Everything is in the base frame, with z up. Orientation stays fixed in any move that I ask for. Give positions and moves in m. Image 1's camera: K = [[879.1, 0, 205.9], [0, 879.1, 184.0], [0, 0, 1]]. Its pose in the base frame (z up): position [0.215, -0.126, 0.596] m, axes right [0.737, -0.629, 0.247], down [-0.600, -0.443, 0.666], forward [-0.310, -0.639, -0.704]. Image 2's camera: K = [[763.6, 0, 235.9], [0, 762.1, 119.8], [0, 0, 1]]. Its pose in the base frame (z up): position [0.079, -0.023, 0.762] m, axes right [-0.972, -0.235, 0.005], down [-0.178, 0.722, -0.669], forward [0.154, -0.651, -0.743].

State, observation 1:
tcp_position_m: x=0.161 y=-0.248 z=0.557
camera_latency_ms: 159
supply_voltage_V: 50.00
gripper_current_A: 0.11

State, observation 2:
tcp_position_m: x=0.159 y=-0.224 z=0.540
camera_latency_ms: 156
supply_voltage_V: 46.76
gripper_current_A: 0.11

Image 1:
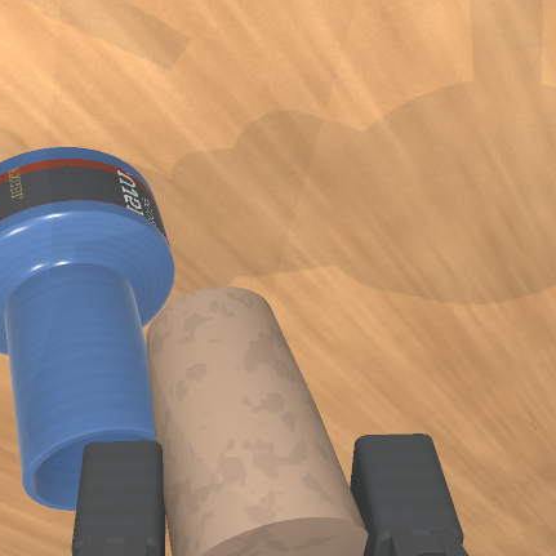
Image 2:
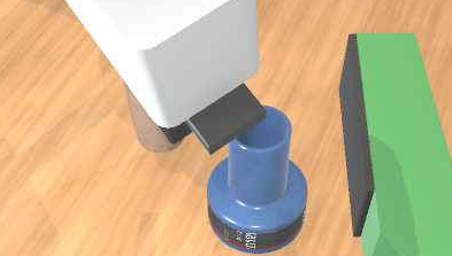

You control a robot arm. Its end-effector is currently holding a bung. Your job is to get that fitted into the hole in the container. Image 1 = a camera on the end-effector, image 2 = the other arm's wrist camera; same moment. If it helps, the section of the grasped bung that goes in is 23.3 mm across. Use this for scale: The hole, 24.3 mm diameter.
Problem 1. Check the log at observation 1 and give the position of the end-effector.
x=0.161 y=-0.248 z=0.557

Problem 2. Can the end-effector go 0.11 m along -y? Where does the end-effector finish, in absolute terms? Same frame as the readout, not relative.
x=0.159 y=-0.334 z=0.540

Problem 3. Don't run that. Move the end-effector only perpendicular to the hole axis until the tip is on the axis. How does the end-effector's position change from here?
x=-0.040 y=-0.016 z=0.000
